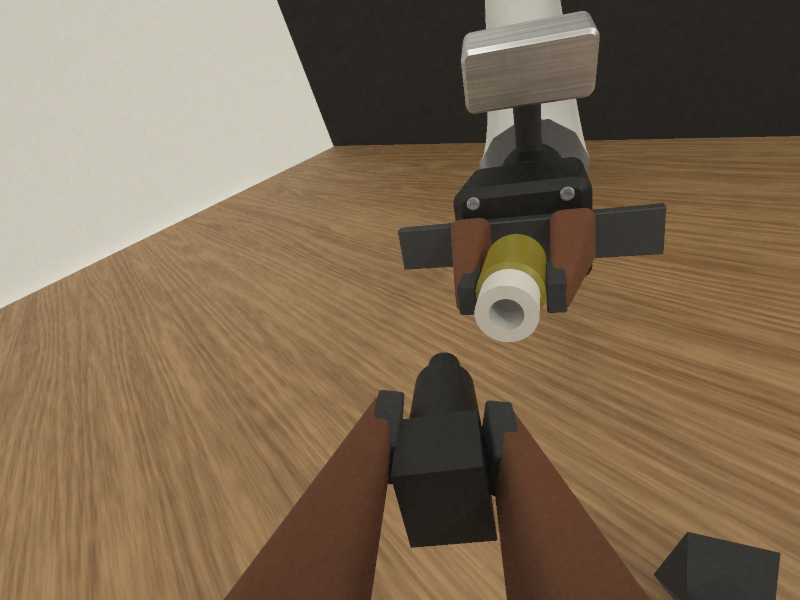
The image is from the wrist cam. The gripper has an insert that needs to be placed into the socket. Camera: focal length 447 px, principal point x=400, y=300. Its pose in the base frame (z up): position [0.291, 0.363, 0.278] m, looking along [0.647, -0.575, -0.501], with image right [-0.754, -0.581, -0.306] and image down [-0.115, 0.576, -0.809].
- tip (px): x=444, y=365
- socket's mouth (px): x=506, y=314
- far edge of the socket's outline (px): x=501, y=329
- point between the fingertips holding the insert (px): x=443, y=413
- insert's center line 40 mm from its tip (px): x=445, y=480
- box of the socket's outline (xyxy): [488, 299, 524, 329]
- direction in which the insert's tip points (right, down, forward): [0.09, -0.36, 0.93]
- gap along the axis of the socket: 9.3 mm
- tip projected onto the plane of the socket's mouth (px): x=451, y=346
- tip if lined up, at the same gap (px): x=503, y=332
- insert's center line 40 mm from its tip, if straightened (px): x=399, y=489

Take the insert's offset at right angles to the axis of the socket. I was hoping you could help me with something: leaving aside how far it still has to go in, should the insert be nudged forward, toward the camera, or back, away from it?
forward

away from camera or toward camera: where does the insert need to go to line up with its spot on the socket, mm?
toward camera, 14.1 mm

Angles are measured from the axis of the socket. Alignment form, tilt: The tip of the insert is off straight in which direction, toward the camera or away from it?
The tip is off straight by 7° away from the camera.

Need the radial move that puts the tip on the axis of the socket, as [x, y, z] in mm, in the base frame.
[-14.5, -7.7, 7.8]

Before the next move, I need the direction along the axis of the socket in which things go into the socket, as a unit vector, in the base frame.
[0.39, -0.91, -0.17]

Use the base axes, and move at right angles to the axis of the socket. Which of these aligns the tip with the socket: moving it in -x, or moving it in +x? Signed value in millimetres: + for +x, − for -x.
-14.5

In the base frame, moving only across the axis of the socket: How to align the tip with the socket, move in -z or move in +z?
+z

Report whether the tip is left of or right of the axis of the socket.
left
